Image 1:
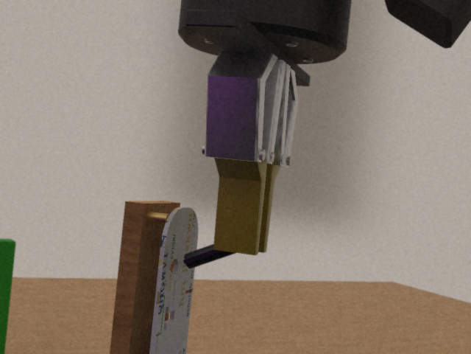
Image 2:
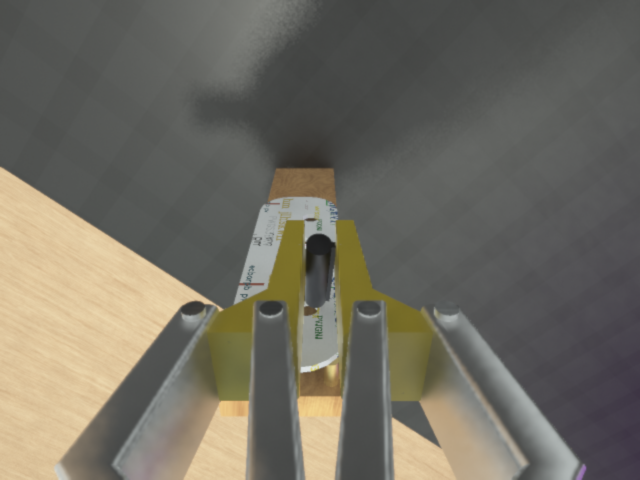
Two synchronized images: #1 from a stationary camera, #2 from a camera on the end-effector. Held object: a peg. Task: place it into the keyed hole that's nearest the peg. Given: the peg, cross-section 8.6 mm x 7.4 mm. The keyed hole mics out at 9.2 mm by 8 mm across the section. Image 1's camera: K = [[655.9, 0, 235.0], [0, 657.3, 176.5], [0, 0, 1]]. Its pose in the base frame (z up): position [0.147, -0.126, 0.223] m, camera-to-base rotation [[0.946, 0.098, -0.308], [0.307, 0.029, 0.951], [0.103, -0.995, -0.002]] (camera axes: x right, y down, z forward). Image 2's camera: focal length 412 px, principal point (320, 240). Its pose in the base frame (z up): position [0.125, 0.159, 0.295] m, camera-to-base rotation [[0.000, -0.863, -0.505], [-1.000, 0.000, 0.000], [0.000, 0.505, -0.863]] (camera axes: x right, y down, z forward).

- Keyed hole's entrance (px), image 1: (174, 266)
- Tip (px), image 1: (188, 261)
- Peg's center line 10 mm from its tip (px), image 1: (206, 254)
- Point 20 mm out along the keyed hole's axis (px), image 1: (214, 272)
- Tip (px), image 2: (315, 298)
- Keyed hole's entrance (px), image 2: (306, 308)
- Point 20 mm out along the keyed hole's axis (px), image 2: (305, 262)
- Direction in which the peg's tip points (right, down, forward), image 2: [-0.04, 0.56, 0.83]
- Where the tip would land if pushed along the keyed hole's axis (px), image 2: (315, 315)
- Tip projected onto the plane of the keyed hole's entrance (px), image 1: (172, 258)
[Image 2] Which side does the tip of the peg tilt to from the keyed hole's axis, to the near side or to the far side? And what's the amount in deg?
25° to the far side
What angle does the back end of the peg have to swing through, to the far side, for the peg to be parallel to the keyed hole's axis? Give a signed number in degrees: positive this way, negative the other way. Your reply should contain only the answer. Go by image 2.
25
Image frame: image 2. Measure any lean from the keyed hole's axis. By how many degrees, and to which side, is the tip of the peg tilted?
2° to the left
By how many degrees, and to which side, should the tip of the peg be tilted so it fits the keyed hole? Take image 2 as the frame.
2° to the right
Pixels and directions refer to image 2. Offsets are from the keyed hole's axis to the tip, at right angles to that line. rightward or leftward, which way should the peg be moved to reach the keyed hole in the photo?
leftward
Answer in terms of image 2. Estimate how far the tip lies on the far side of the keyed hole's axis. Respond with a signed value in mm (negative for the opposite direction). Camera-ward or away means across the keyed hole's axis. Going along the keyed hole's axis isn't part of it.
-4.2
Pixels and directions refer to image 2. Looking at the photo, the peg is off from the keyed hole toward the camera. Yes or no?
Yes
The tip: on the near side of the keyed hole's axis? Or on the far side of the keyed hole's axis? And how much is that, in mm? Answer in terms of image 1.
3.8 mm to the near side
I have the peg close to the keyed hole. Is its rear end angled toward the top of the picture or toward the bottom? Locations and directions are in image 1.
Top
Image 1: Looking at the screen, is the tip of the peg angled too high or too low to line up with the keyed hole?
Too low
